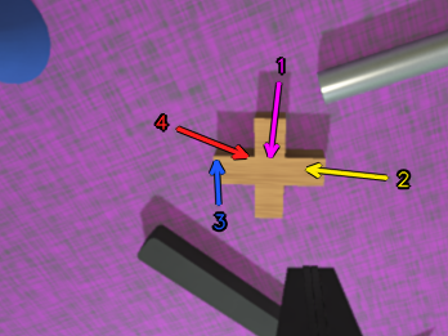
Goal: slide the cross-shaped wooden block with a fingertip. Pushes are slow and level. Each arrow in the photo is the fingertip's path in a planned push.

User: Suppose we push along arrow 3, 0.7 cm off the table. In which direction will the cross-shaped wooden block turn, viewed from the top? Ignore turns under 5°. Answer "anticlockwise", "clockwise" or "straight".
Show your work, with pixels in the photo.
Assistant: The push goes from (218, 203) to (216, 162).
In the photo, it goes mostly up.
The center of mass is at (269, 166).
The push's line passes left of the center of mass.
Pushing up, left of the center of mass, turns it clockwise.
Answer: clockwise
